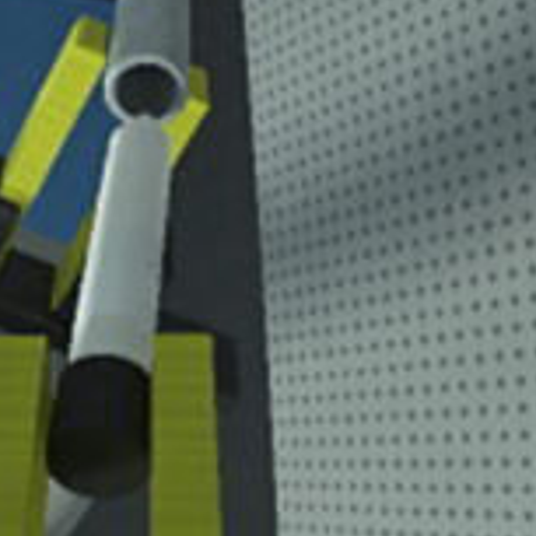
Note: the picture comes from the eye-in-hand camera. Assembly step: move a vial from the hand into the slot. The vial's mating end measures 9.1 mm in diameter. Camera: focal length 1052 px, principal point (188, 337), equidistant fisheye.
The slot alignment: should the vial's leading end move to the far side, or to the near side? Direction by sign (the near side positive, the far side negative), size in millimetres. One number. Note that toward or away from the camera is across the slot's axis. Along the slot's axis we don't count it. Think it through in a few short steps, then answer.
Tip at (145, 120), slot at (146, 92)
Gap along the axis ≈ 1.8 mm
Pushed straight in, it lands at (145, 114)
Its miss has a component of 22.9 px to the far side
Scale that way ≈ 5.69 px/mm
Offset = 22.9 / 5.69 = 4.0 mm
So: 4.0

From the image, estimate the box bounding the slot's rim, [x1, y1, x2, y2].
[113, 62, 180, 120]

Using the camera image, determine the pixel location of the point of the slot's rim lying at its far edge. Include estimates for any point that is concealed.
(144, 120)

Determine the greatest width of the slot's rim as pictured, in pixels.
66 px

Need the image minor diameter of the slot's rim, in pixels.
58 px

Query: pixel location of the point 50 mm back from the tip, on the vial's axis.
(114, 330)

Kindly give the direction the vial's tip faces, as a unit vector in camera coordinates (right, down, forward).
[0.04, -0.65, 0.76]

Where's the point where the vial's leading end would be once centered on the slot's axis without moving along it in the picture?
(146, 97)
